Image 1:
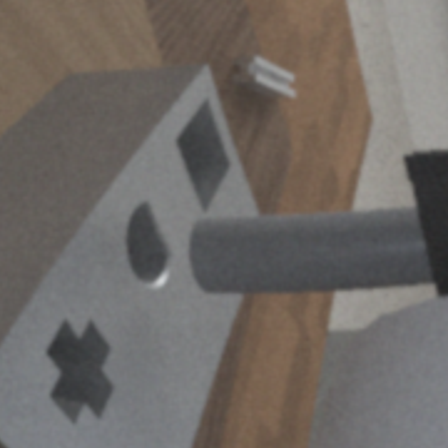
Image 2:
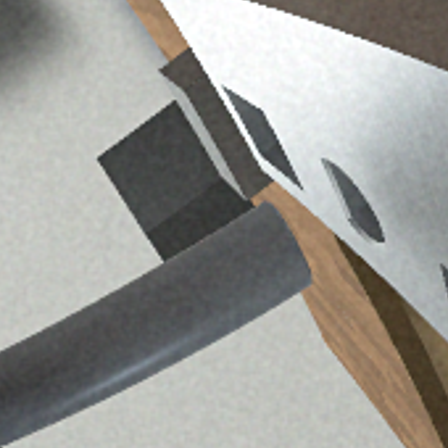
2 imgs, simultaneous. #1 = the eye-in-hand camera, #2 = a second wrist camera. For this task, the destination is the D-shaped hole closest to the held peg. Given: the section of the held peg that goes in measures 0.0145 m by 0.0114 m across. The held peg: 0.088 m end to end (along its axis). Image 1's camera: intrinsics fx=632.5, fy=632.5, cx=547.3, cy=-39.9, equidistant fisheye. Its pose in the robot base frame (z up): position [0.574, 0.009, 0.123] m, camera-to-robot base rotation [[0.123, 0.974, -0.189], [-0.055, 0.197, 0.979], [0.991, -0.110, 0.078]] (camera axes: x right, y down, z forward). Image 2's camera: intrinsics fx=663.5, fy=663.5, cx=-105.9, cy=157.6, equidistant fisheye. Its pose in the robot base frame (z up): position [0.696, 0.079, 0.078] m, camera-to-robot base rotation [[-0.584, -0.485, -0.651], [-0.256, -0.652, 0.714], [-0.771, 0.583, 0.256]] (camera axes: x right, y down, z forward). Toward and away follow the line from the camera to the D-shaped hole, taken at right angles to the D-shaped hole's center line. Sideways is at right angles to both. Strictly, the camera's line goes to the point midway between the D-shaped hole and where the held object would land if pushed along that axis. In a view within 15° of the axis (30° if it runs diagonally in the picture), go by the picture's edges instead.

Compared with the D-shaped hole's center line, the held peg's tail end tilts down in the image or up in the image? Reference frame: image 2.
Up

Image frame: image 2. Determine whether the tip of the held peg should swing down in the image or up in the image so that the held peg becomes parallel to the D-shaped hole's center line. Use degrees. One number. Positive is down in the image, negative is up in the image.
-5

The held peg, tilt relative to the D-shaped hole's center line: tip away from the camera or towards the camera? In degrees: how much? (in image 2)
Towards, 2°

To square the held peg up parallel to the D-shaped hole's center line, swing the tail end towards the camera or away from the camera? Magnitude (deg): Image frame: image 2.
Towards, 2°

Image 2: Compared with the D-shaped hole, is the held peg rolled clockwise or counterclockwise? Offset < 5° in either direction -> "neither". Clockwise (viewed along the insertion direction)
neither
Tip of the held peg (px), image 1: (203, 255)
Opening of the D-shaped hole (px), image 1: (150, 244)
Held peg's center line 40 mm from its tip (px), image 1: (413, 246)
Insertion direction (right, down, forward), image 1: [-0.99, 0.11, -0.08]
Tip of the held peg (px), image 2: (290, 241)
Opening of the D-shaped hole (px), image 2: (351, 204)
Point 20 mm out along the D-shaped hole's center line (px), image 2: (249, 283)
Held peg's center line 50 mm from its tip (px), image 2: (9, 395)
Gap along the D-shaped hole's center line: 11 mm
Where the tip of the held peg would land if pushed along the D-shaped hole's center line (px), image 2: (348, 195)
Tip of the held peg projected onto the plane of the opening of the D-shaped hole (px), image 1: (154, 253)

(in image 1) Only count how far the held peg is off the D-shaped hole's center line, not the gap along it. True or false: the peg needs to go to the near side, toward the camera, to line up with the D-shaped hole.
True

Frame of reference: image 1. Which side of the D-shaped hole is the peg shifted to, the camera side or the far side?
The far side, 1 mm.
